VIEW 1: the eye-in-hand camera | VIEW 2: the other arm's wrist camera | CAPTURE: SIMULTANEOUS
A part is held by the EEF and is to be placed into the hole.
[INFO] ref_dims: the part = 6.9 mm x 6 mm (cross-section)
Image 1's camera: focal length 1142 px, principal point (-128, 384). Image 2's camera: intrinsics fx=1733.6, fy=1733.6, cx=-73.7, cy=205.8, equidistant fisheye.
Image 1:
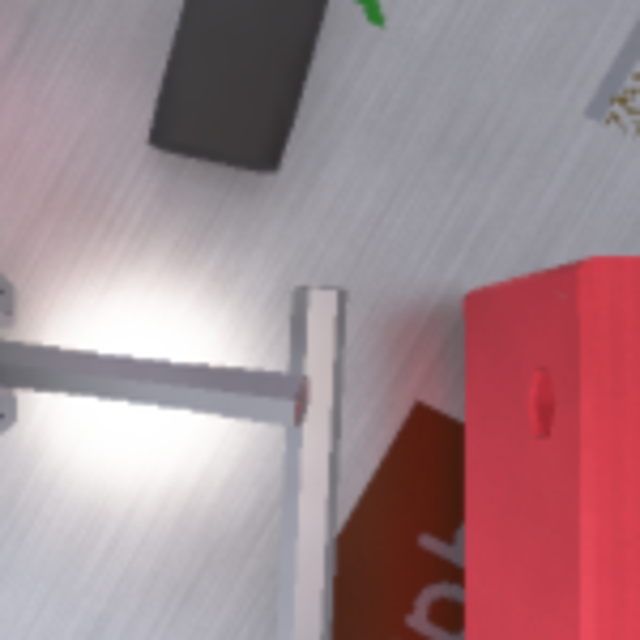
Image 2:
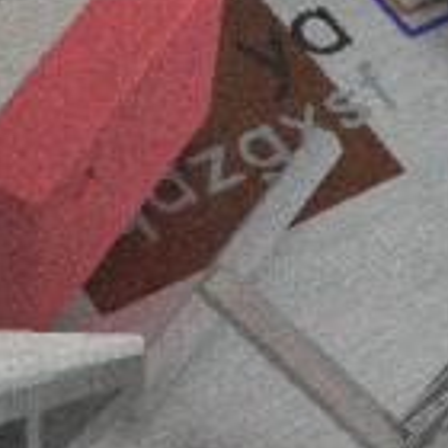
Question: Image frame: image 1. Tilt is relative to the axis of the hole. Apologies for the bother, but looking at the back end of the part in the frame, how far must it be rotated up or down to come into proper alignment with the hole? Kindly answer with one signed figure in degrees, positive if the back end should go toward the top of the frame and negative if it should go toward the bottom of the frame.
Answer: -8°

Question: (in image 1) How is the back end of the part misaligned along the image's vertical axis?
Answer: Tilted up

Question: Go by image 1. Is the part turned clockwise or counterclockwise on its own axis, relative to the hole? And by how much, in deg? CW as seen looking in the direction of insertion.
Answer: Unclear from this view: somewhere between 13° clockwise and 16° counterclockwise. A closer look or another angle would help.

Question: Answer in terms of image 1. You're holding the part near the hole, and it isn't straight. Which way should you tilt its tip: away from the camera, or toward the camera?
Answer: away

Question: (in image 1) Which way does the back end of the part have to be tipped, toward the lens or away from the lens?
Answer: Toward the lens

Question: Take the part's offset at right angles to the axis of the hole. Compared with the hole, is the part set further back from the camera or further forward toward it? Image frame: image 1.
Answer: Further back
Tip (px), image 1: (304, 401)
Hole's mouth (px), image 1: (541, 403)
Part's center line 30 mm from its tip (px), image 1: (55, 369)
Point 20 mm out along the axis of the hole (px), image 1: (335, 403)
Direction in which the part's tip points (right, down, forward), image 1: [0.86, 0.12, -0.50]
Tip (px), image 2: (209, 275)
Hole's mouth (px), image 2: (85, 186)
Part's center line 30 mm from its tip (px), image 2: (354, 410)
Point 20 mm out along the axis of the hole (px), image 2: (199, 245)
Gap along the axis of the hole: 22.4 mm
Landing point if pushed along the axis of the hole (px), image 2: (83, 209)
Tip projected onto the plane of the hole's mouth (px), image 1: (523, 400)

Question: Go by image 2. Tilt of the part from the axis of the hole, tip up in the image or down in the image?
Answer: Up

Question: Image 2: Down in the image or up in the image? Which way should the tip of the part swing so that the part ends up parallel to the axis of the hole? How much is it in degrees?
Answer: Down, 15°
